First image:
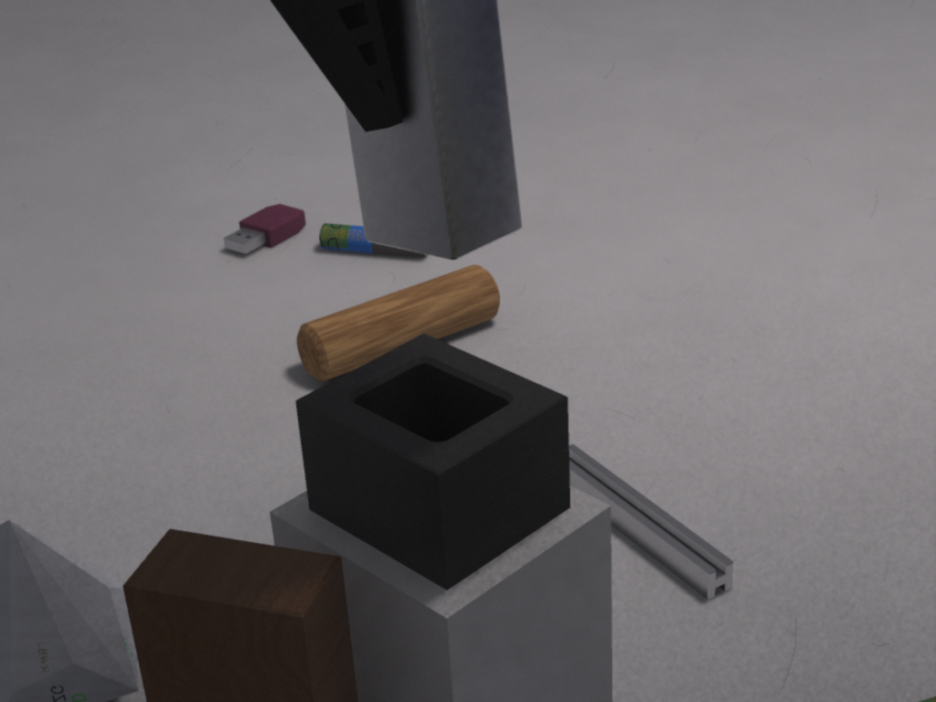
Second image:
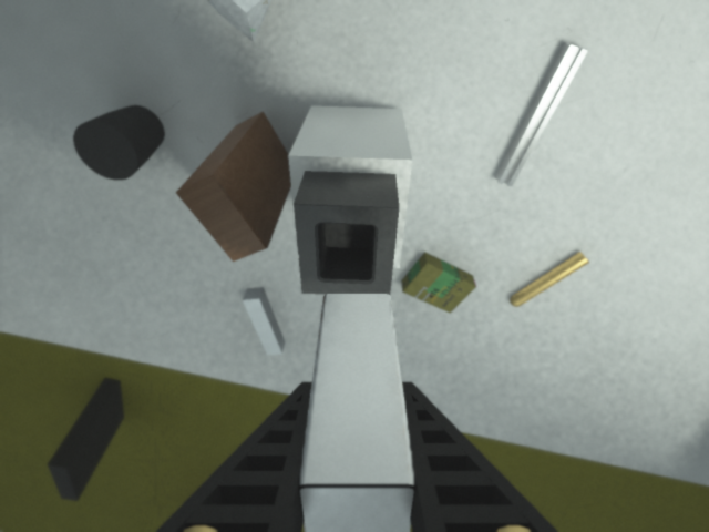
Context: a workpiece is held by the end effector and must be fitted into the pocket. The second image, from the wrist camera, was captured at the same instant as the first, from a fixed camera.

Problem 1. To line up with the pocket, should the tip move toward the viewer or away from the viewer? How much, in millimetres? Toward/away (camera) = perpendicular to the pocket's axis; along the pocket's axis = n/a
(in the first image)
2.6 mm toward

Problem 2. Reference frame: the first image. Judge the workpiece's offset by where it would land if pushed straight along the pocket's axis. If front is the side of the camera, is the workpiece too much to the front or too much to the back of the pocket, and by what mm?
Too much to the back, 2.6 mm.

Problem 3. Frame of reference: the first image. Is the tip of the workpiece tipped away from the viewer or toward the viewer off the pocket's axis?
Toward

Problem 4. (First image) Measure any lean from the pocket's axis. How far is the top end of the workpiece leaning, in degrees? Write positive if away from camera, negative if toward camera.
+6°

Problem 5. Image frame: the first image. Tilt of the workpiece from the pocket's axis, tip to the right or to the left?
Right

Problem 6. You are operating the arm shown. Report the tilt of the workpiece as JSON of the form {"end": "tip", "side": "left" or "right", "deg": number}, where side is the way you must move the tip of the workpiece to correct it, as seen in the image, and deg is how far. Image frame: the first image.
{"end": "tip", "side": "left", "deg": 3}

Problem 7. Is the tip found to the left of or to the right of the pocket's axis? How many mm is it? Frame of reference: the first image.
5.0 mm right

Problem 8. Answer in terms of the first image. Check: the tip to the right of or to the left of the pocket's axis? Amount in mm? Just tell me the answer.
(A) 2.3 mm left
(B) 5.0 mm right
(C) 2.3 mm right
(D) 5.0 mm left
B

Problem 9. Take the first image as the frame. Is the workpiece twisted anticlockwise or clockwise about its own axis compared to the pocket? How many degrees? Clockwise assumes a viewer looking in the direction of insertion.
1° anticlockwise

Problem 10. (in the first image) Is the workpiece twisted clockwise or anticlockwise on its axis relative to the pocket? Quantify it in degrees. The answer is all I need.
1° anticlockwise
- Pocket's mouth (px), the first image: x=430, y=397
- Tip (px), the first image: x=443, y=235
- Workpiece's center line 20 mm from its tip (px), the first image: x=430, y=137
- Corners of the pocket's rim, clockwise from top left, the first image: x=349, y=396, x=422, y=357, x=512, y=398, x=438, y=441
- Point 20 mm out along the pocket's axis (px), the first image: x=424, y=312
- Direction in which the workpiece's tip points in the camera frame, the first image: [0.12, 0.91, 0.39]
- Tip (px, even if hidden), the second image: x=357, y=326
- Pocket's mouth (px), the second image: x=346, y=255
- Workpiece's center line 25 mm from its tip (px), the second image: x=357, y=389
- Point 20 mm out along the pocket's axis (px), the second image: x=342, y=289
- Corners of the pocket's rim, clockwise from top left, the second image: x=317, y=224, x=375, y=226, x=372, y=282, x=320, y=280
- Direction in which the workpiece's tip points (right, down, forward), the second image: [0.00, -0.52, 0.85]
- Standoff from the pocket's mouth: 35.7 mm
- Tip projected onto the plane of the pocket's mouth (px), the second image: x=360, y=258
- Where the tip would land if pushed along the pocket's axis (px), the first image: x=454, y=389
